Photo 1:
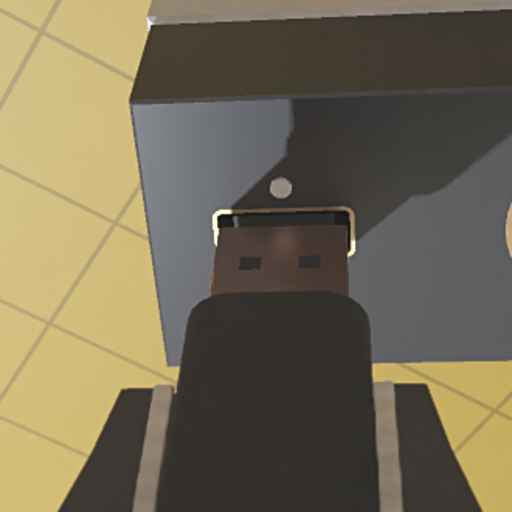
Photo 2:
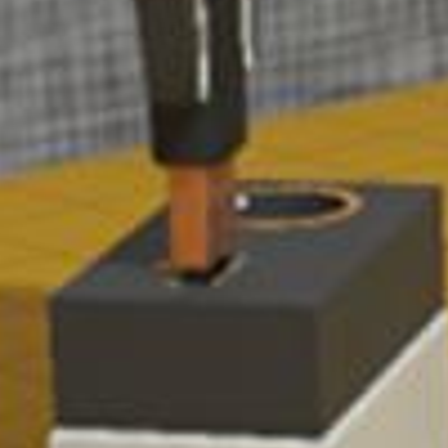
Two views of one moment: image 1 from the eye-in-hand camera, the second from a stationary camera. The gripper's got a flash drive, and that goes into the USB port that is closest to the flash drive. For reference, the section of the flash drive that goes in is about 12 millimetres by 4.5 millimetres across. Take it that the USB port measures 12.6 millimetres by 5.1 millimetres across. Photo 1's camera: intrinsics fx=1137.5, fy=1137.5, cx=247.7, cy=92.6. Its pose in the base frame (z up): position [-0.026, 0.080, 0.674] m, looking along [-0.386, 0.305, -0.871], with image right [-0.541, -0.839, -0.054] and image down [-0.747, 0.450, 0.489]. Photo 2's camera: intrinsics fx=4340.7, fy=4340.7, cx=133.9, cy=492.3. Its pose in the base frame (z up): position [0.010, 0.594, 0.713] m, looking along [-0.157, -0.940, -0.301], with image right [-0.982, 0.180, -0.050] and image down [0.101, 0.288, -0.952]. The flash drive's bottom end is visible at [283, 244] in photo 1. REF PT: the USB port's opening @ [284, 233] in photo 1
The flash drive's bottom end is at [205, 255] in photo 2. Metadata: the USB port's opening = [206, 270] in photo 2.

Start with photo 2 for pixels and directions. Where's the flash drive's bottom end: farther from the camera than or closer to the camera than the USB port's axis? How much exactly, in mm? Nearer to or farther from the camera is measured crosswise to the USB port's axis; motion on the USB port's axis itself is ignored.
0 mm
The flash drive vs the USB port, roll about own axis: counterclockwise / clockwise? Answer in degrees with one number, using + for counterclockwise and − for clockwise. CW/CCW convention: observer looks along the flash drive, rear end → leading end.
0
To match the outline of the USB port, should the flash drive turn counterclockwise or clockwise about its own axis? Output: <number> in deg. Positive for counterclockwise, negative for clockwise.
0
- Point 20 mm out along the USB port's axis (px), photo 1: [277, 382]
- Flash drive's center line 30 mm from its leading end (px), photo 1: [269, 500]
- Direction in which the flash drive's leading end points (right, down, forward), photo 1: [0.06, -0.49, 0.87]
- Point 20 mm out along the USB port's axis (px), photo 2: [198, 100]
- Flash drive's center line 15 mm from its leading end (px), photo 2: [199, 128]
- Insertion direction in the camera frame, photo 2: [0.05, 0.95, 0.30]
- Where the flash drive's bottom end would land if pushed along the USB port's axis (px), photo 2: [206, 269]
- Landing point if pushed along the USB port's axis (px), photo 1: [284, 232]
